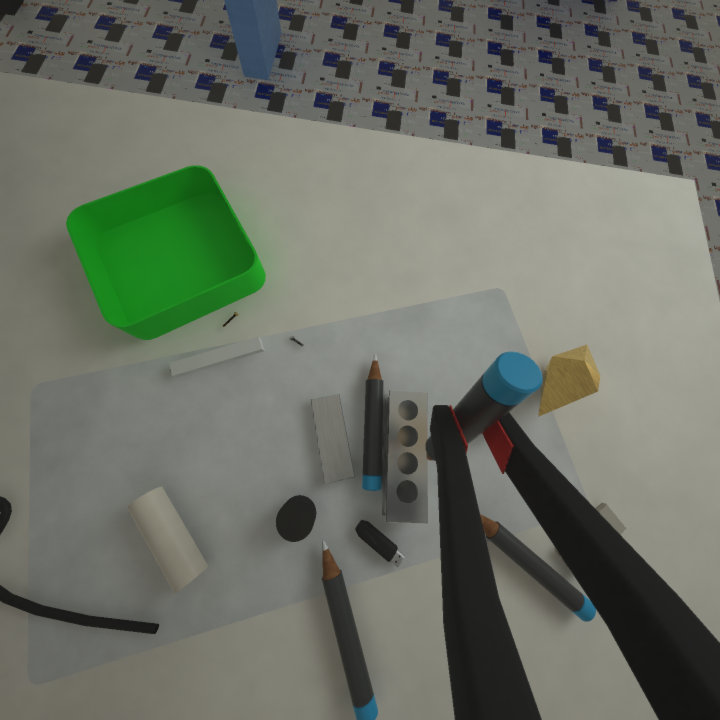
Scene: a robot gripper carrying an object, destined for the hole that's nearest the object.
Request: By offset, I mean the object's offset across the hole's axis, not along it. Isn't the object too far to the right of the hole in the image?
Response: Yes
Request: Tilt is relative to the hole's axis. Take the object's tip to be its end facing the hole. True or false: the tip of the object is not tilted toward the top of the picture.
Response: True
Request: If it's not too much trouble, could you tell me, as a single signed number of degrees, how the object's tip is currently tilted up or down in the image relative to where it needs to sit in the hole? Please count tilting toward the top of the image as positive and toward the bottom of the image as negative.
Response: -17°
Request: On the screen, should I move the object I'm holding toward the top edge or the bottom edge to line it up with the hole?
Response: bottom
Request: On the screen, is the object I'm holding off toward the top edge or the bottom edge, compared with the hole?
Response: top
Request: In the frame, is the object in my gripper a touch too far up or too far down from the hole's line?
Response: up
